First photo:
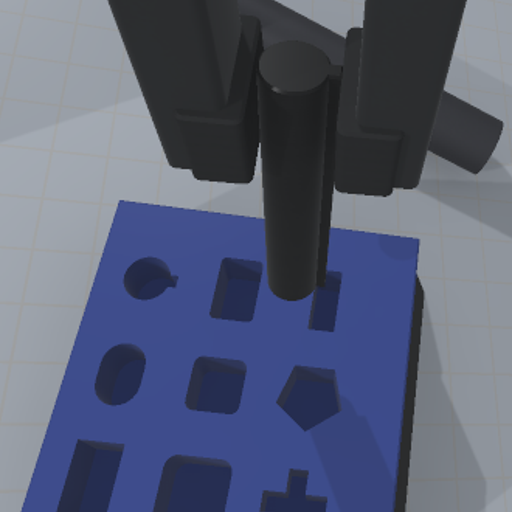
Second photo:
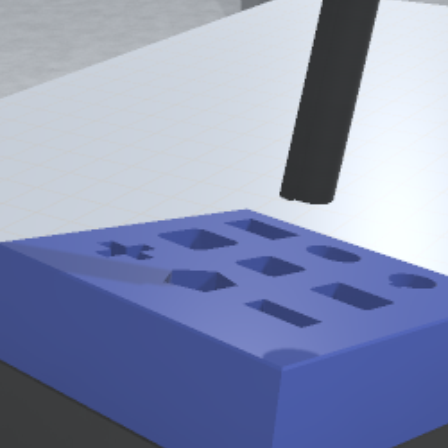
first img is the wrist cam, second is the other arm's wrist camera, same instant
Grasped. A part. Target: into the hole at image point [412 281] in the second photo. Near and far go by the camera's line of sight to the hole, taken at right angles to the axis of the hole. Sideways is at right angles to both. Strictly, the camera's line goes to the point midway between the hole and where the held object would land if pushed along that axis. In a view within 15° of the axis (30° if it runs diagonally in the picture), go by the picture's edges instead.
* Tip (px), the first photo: (292, 279)
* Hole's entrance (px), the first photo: (147, 278)
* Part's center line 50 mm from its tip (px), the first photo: (293, 139)
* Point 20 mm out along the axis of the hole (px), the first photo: (128, 247)
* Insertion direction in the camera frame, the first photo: [-0.12, 0.47, 0.88]
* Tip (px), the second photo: (306, 195)
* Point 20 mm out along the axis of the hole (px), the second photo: (424, 193)
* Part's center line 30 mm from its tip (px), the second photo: (339, 49)
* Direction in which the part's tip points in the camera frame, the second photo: [-0.22, 0.96, 0.19]
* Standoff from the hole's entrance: 22.0 mm
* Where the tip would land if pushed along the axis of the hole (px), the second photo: (292, 302)
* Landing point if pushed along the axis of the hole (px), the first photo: (295, 309)
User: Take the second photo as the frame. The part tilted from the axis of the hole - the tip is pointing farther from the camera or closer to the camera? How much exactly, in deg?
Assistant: Farther, 5°
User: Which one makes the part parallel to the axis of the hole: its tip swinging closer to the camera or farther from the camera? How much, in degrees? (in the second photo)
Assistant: Closer, 5°
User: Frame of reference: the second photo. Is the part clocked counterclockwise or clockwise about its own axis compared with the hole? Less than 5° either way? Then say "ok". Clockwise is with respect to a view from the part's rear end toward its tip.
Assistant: ok
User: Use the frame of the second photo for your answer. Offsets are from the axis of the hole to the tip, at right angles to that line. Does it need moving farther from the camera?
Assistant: Yes.
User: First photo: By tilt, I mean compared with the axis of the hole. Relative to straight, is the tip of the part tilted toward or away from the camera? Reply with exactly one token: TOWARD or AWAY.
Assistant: TOWARD
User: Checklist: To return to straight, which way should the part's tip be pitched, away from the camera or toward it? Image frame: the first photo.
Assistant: The tip should be pitched 6° away from the camera.
